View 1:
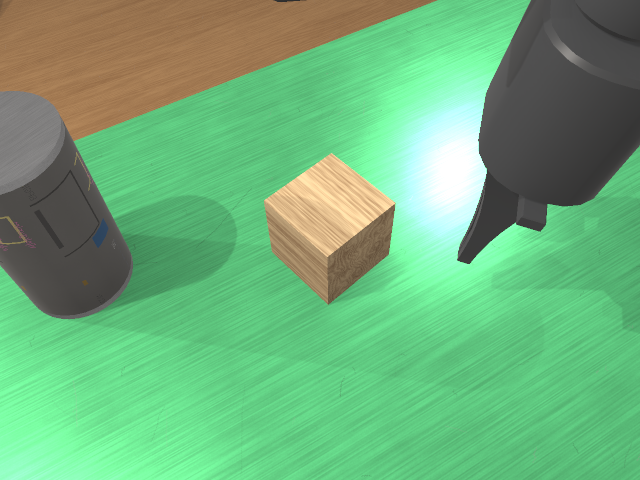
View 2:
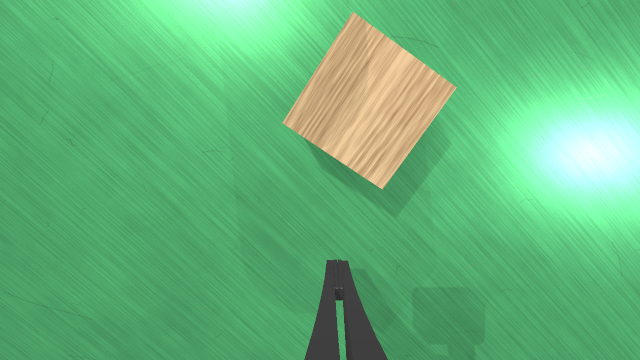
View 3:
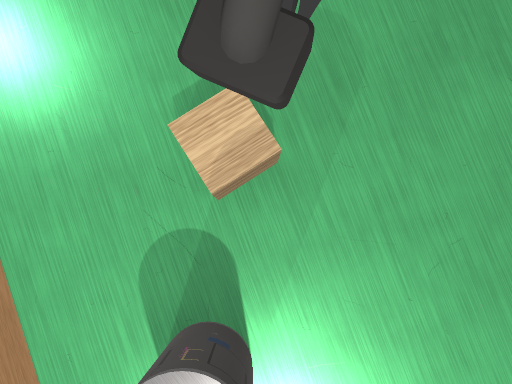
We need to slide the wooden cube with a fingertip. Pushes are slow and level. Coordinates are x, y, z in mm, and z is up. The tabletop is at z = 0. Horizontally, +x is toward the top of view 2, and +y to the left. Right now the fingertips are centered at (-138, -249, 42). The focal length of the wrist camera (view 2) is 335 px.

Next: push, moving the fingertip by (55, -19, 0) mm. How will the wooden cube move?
It slides, and turns counterclockwise by about 15° (seen from above).
